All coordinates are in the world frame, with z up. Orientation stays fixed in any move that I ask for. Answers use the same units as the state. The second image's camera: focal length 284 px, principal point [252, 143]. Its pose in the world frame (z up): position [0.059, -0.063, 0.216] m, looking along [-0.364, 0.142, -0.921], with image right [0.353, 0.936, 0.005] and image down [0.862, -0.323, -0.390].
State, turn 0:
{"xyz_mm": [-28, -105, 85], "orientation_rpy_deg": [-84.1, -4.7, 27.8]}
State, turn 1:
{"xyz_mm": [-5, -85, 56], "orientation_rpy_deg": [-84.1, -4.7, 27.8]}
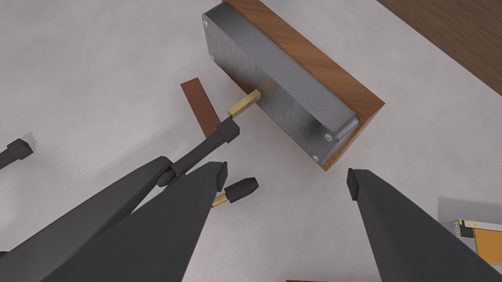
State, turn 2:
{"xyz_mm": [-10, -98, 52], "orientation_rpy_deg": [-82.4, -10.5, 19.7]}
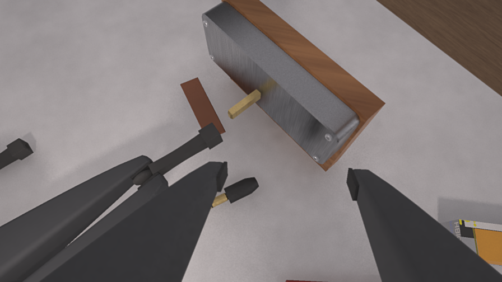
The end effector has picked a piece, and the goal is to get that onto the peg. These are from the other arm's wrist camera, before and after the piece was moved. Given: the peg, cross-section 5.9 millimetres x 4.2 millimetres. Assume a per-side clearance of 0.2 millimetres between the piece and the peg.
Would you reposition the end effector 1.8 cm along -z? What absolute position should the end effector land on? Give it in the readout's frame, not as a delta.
[-10, -98, 34]

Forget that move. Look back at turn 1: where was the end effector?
[-5, -85, 56]
